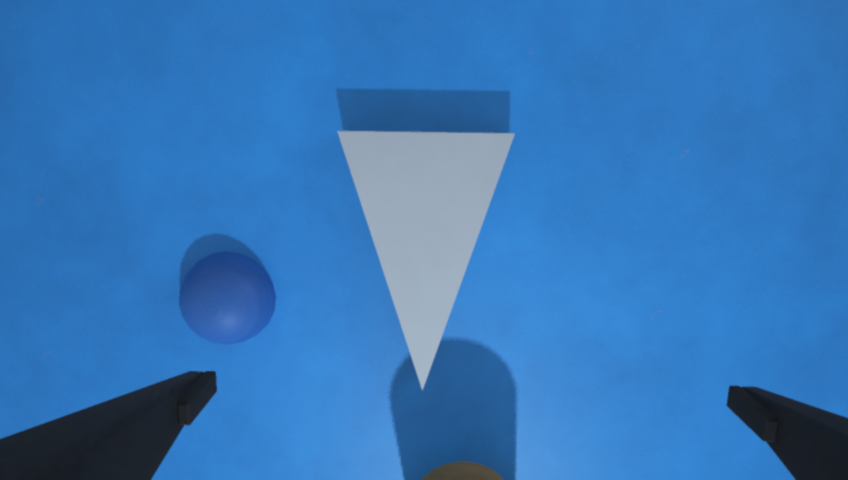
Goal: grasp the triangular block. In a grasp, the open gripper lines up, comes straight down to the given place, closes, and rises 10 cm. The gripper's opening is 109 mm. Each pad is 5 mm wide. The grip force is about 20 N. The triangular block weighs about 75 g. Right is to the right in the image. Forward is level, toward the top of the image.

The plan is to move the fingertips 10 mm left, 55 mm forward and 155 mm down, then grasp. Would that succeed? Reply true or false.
false

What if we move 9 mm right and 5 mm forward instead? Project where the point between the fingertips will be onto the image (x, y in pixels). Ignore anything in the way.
[512, 367]

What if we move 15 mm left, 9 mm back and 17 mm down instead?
[403, 391]

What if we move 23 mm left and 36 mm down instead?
[377, 329]

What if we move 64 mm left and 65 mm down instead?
[259, 297]

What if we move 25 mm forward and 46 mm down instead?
[461, 232]

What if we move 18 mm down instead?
[466, 355]

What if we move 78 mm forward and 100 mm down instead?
[456, 56]
